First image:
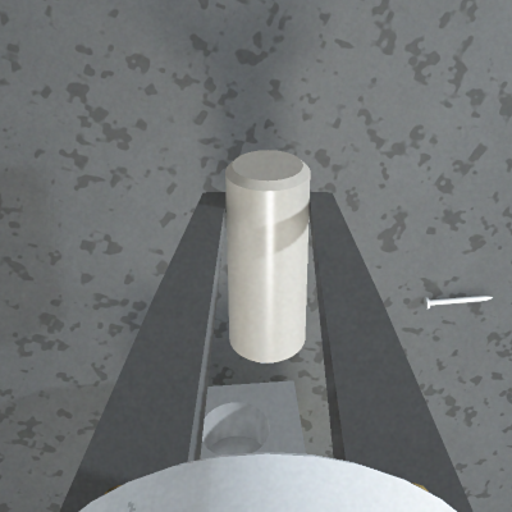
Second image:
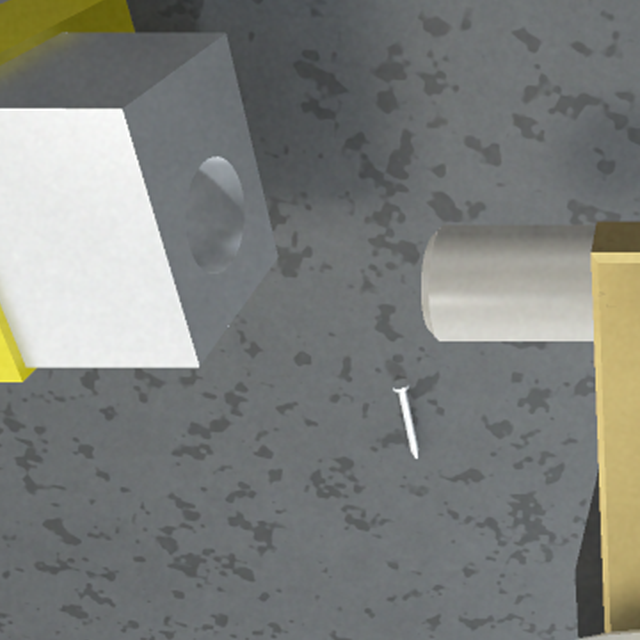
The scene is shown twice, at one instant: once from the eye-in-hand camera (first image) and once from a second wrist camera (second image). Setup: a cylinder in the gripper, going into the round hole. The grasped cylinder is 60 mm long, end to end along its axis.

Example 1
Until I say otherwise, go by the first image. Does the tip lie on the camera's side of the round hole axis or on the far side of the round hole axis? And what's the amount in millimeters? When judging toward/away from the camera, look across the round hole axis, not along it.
8 mm to the camera's side
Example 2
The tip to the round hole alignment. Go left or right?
Left
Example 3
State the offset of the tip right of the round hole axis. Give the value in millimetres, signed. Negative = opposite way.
+11
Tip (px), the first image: [267, 340]
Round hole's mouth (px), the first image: [235, 428]
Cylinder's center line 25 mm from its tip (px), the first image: [267, 272]
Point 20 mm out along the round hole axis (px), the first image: [234, 384]
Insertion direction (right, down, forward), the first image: [-0.01, 0.92, 0.38]
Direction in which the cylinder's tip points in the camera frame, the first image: [-0.01, 0.92, 0.38]
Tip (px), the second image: [434, 282]
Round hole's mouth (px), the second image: [216, 215]
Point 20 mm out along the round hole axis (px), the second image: [315, 215]
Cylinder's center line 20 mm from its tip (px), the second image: [534, 282]
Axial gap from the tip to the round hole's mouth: 45 mm
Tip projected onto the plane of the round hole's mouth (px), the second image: [208, 282]
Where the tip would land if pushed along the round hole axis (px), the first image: [266, 448]
